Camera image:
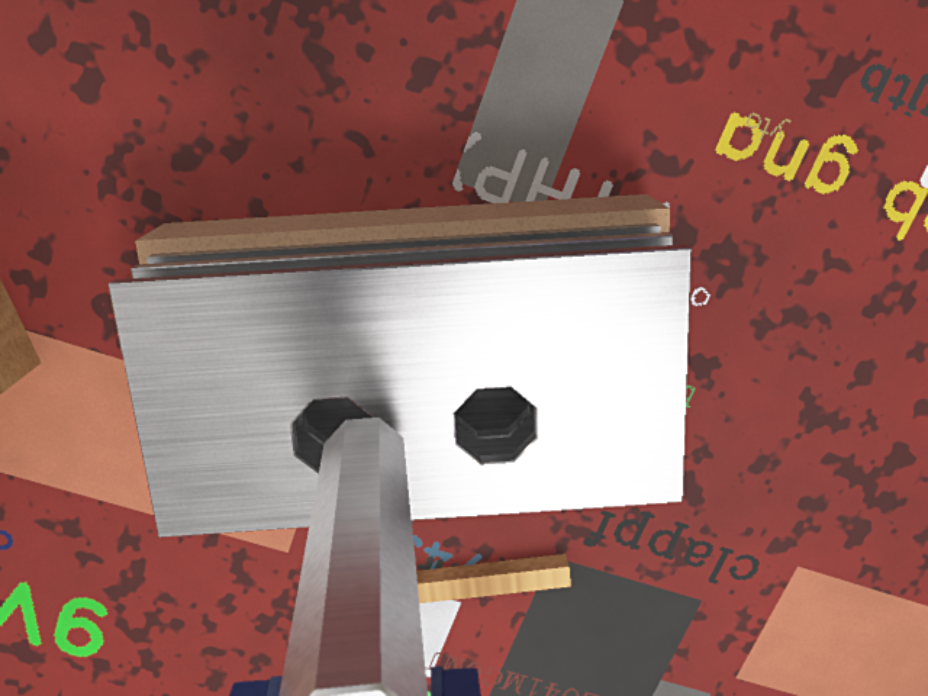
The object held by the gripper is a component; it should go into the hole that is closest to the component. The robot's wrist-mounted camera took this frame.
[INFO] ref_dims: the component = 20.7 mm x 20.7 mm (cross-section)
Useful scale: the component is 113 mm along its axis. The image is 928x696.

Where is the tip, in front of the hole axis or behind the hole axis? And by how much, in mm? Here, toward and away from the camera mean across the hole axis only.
0 mm
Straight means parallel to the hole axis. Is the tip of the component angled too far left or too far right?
Too far left
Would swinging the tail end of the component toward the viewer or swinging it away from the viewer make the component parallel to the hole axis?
away
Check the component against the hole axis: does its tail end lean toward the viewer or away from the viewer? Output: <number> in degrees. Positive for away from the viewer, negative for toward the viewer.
-6
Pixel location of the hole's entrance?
(334, 436)
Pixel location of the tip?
(365, 455)
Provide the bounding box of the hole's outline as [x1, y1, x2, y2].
[292, 398, 375, 473]
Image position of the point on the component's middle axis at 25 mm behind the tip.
(363, 493)
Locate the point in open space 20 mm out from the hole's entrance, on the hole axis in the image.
(325, 471)
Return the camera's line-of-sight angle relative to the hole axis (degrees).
26
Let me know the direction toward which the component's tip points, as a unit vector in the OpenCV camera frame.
[-0.10, -0.23, 0.97]
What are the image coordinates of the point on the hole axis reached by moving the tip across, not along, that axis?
(331, 448)
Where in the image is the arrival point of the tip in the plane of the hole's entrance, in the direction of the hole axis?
(367, 443)
